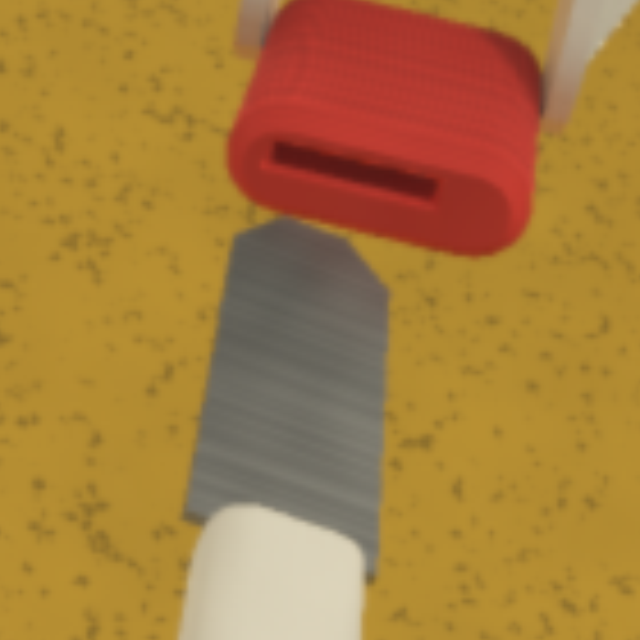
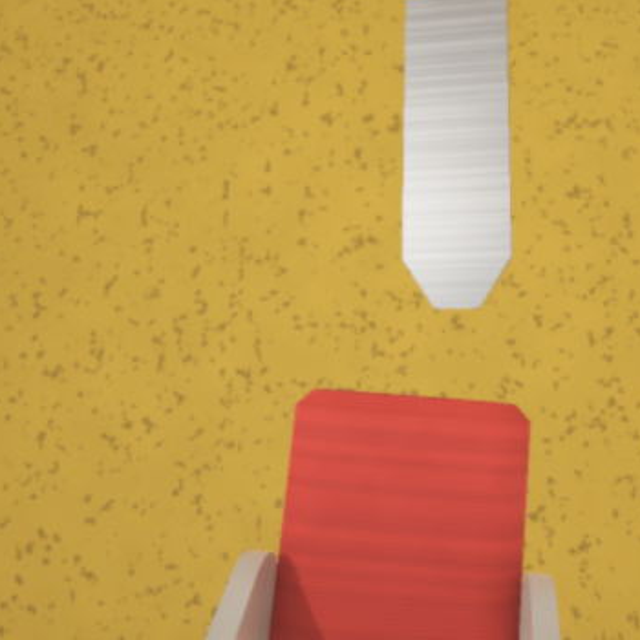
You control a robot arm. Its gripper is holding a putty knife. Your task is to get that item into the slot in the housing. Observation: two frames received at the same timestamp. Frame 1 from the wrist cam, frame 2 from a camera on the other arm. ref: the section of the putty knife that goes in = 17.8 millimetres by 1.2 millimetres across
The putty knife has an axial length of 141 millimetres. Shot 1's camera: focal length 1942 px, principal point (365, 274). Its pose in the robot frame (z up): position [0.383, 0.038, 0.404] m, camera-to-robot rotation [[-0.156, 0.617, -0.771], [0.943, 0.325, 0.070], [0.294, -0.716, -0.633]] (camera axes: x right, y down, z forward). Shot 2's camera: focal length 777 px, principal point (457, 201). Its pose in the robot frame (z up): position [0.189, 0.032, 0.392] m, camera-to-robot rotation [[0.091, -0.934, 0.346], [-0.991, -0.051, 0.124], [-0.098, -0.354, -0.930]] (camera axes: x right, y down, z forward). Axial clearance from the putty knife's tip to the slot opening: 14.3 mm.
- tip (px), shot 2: (457, 308)
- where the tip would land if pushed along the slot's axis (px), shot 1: (331, 169)
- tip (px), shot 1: (315, 229)
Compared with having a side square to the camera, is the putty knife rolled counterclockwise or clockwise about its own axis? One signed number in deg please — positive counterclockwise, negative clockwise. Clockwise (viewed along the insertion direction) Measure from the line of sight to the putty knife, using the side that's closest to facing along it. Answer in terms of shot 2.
-11
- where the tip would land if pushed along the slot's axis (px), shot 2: (450, 399)
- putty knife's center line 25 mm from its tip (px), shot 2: (456, 157)
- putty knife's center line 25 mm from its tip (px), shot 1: (301, 357)
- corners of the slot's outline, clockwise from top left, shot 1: (274, 144), (437, 183), (431, 204), (270, 165)
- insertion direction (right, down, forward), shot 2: [-0.08, 0.98, -0.21]
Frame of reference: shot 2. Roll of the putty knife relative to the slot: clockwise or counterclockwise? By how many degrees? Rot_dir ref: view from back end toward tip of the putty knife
11° clockwise
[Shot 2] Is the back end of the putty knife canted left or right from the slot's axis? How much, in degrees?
5° left
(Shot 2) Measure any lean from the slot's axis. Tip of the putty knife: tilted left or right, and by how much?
Right by 5°
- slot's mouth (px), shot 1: (353, 174)
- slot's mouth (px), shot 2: (433, 398)
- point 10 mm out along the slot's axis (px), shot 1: (343, 215)
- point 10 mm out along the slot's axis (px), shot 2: (438, 333)
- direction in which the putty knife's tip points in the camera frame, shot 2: [0.00, 0.98, -0.21]
